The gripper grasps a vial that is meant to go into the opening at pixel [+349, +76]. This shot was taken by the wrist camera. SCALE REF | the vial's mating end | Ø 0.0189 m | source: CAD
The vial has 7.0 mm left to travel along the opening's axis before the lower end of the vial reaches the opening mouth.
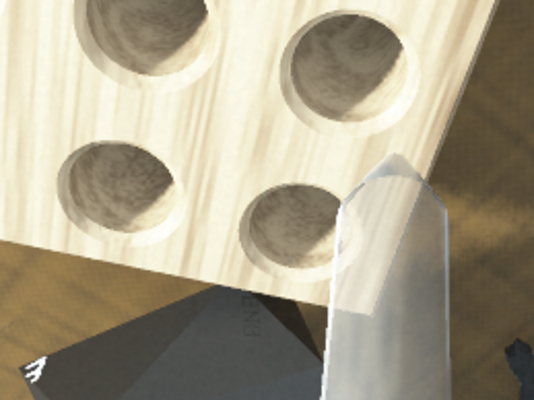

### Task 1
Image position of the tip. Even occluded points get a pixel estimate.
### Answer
[394, 164]
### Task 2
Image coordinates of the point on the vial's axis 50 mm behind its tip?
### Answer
[387, 359]
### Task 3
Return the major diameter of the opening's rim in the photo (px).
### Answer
118 px
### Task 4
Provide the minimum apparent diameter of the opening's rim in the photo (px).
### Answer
108 px
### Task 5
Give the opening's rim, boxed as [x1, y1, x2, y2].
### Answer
[290, 20, 408, 128]
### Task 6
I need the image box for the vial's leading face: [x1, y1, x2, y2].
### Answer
[381, 153, 408, 175]
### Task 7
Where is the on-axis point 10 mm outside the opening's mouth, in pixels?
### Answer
[350, 109]
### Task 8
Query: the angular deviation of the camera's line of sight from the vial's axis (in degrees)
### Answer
35°
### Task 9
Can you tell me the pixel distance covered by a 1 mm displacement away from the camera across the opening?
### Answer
5.3
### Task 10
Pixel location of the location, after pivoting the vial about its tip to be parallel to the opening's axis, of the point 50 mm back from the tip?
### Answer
[406, 361]
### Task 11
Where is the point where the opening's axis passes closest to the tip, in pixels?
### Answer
[350, 99]
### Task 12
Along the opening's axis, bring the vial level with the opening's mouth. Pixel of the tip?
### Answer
[393, 141]
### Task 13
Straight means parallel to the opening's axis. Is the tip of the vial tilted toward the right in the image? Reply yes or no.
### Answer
yes
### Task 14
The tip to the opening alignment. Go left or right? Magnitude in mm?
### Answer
Left, 7.4 mm
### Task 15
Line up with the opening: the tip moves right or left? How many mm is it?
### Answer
Left, 7.4 mm
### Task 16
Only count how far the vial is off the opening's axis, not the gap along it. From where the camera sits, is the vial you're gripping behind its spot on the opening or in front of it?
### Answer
Behind
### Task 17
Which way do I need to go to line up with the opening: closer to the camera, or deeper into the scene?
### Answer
Closer to the camera.
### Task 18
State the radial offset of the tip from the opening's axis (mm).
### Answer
15.3 mm
